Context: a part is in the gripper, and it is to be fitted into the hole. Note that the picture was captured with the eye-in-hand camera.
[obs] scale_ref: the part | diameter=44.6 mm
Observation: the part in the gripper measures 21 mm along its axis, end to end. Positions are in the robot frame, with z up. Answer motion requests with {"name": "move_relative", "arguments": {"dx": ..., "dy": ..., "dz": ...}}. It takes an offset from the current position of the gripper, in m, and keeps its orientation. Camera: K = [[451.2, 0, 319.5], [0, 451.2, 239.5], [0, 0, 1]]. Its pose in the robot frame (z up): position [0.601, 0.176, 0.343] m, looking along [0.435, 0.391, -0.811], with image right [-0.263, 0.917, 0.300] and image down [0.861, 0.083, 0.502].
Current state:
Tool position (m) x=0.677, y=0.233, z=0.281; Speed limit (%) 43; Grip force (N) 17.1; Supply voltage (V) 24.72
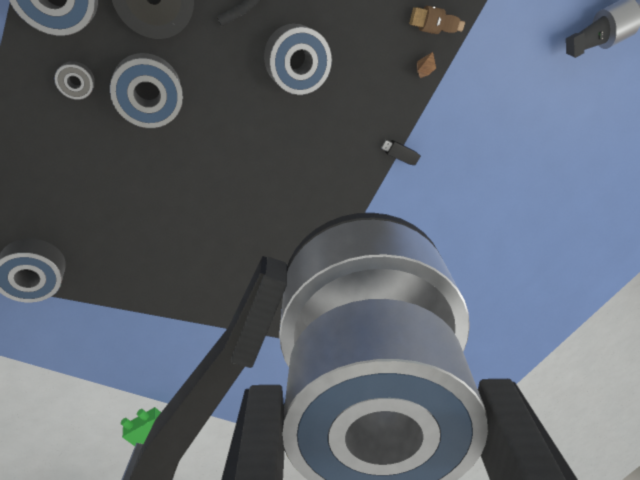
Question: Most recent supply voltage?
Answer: 24.72 V

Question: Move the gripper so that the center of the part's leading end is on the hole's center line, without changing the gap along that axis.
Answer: {"name": "move_relative", "arguments": {"dx": -0.001, "dy": 0.001, "dz": 0.000}}

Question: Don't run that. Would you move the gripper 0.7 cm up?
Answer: {"name": "move_relative", "arguments": {"dx": 0.000, "dy": 0.000, "dz": 0.007}}
